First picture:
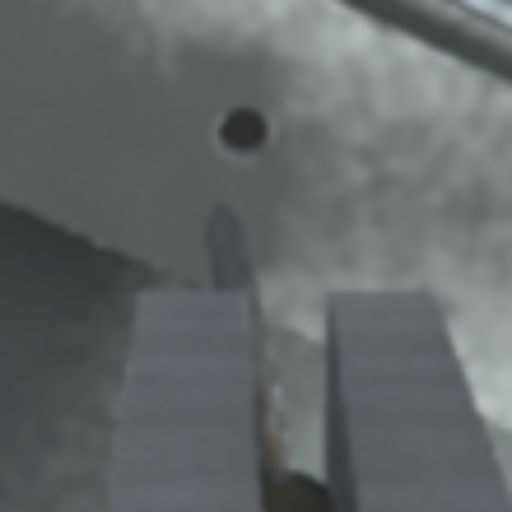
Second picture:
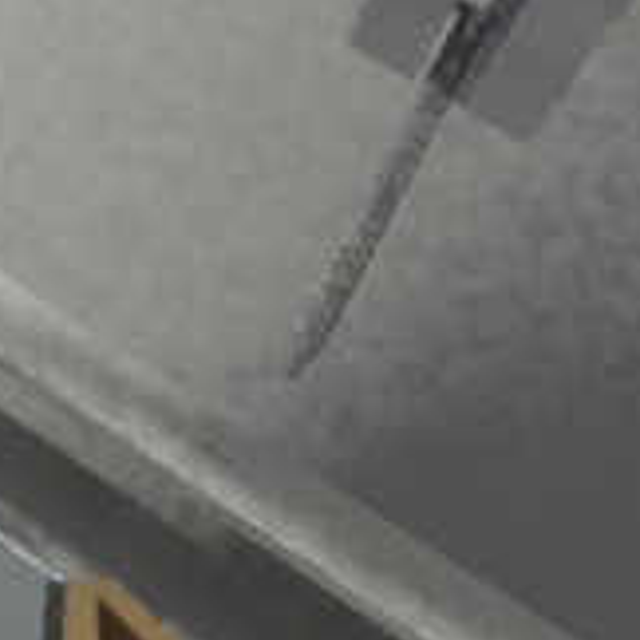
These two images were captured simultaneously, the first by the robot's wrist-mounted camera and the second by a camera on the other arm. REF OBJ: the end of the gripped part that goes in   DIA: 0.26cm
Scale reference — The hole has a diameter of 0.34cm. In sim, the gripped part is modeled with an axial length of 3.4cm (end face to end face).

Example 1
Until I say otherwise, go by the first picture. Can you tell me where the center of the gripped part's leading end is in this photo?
(219, 202)

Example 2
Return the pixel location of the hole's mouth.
(244, 136)

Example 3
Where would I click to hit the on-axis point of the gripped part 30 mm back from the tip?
(272, 483)

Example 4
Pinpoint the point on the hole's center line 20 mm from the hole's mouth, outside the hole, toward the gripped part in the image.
(279, 293)

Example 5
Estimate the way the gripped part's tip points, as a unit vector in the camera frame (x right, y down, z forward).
[-0.06, -0.31, 0.95]

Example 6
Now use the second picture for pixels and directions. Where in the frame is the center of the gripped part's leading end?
(290, 378)

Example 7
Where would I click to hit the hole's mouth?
(220, 452)

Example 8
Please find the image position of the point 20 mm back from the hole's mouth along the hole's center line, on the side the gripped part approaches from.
(327, 240)

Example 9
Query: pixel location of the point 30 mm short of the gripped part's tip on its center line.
(457, 52)

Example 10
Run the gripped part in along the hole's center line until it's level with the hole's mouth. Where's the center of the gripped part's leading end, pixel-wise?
(246, 464)

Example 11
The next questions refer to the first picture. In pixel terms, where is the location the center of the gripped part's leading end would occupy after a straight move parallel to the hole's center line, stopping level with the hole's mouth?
(207, 141)

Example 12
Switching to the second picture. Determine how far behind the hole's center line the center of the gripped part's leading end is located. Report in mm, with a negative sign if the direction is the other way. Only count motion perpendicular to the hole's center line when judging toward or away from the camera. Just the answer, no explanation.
+0.5

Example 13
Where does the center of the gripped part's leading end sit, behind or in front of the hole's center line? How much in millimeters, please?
behind, 0.5 mm
